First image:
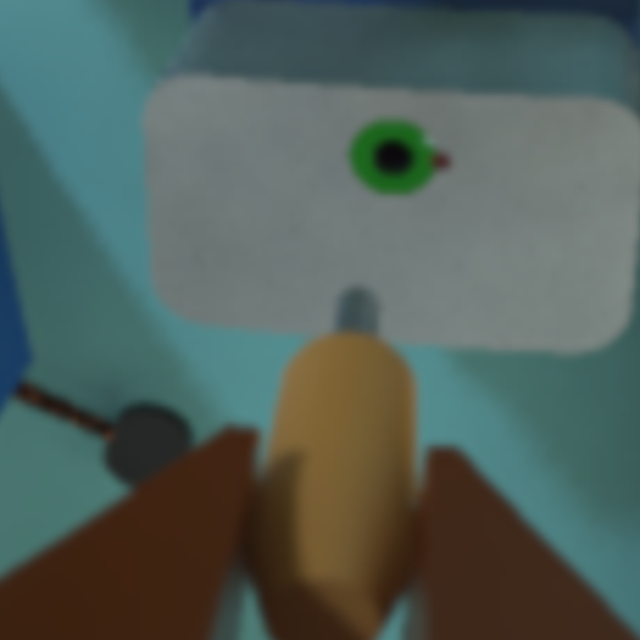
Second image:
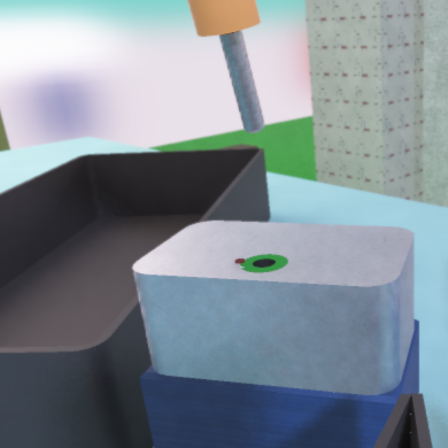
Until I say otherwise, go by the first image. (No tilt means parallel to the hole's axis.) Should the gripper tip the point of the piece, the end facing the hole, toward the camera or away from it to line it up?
Toward the camera
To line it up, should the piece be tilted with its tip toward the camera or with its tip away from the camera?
Tilt it 11° with its tip toward the camera.
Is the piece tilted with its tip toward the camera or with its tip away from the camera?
It's tilted 11° with its tip away from the camera.
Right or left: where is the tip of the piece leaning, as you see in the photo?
left
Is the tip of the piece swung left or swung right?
It's swung left.
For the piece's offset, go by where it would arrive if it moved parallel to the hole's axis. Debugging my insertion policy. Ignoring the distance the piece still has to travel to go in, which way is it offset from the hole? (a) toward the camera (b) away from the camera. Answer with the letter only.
b
